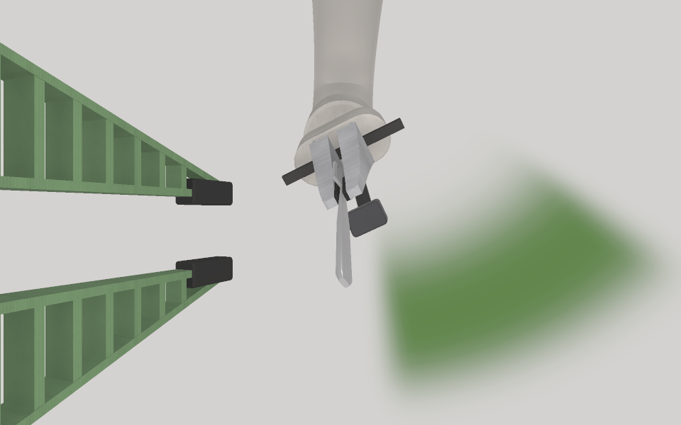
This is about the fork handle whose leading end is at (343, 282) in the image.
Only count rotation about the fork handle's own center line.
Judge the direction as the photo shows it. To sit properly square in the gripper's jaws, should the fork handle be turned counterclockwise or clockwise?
clockwise
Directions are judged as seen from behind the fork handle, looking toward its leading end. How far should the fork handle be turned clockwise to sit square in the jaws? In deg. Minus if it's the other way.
-12
